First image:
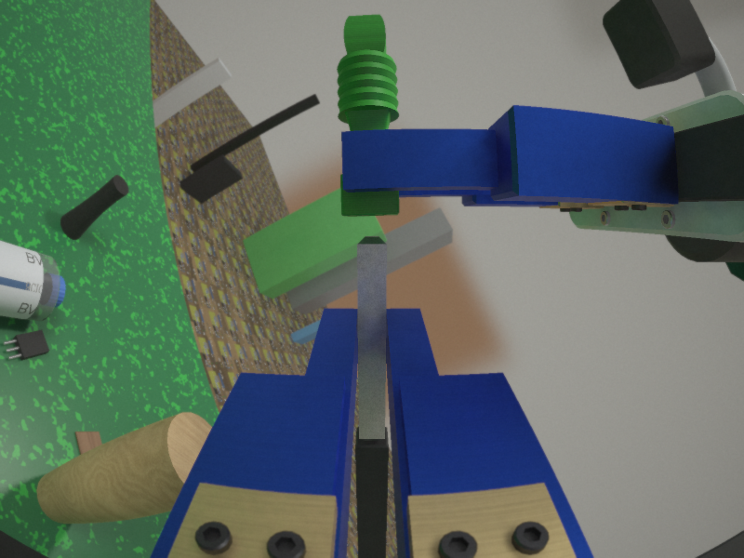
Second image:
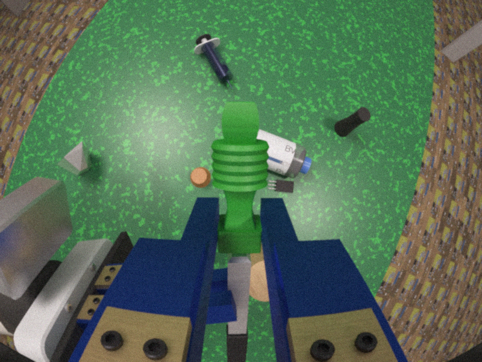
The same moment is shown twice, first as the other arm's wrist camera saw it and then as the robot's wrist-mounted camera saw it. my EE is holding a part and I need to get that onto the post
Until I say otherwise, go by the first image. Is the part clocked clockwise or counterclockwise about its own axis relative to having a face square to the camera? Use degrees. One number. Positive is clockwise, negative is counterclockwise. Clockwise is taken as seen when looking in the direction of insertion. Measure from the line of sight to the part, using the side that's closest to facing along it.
3

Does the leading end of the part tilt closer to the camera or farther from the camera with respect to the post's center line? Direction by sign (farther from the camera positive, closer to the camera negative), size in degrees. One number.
1
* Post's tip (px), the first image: [371, 236]
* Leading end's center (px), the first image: [371, 215]
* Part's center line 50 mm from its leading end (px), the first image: [365, 40]
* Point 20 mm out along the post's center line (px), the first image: [371, 161]
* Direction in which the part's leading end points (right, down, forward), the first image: [0.03, 0.99, 0.15]
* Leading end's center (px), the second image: [239, 243]
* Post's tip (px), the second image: [239, 254]
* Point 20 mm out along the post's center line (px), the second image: [240, 213]
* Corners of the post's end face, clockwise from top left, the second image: [231, 251], [246, 251], [246, 256], [231, 256]
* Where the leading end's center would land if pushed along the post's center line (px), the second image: [239, 254]
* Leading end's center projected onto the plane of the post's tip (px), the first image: [371, 236]

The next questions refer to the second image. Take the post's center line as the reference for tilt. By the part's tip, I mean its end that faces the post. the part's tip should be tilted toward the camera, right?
no
